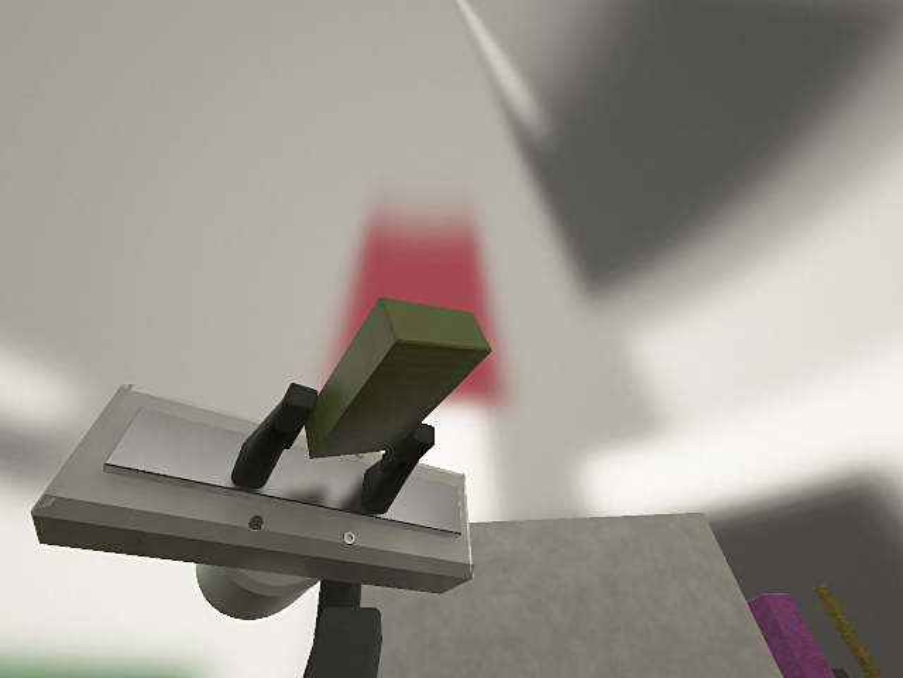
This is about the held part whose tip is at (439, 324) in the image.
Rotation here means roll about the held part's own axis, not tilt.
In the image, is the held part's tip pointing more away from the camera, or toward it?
toward
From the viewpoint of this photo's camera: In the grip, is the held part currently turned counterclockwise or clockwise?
counterclockwise
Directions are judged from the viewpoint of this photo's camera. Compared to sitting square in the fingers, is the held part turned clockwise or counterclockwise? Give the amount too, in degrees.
counterclockwise, 21°
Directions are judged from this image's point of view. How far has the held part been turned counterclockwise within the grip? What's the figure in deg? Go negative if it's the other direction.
21
